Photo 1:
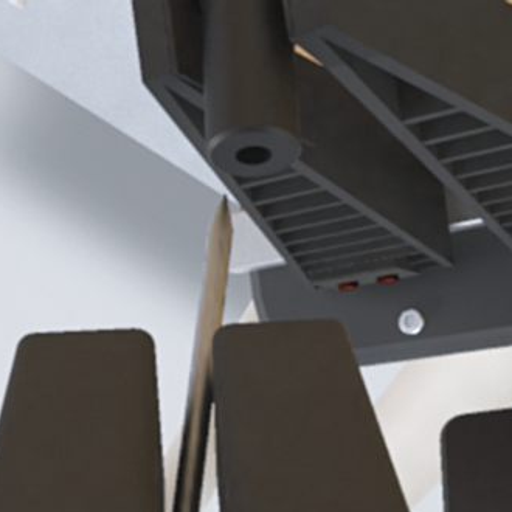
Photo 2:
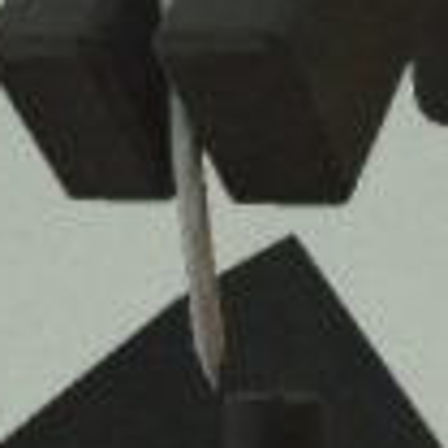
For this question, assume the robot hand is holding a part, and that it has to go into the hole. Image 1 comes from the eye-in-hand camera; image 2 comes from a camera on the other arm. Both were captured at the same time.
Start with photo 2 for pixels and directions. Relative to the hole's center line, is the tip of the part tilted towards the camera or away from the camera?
Towards

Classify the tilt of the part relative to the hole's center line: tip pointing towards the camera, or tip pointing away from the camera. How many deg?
3.7° towards

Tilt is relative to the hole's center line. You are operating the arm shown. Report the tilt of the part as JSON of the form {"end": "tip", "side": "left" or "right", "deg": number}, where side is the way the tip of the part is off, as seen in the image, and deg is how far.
{"end": "tip", "side": "right", "deg": 7.0}

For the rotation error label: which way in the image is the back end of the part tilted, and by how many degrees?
Left, 7.0°

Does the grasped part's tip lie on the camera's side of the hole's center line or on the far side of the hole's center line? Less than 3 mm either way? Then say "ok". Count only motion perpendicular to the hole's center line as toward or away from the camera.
Camera's side

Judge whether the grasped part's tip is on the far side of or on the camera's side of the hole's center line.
Camera's side
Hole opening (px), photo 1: (253, 155)
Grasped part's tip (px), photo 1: (225, 194)
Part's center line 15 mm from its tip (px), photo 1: (205, 352)
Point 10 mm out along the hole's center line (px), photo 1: (258, 264)
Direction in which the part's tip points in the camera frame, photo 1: [0.10, -0.95, 0.29]
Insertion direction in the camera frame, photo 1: [-0.03, -0.96, 0.29]
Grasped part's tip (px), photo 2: (214, 388)
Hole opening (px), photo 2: (274, 395)
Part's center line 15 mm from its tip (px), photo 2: (191, 192)
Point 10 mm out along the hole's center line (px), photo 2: (275, 267)
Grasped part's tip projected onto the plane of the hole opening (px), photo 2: (214, 398)
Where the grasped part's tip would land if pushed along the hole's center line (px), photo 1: (224, 187)
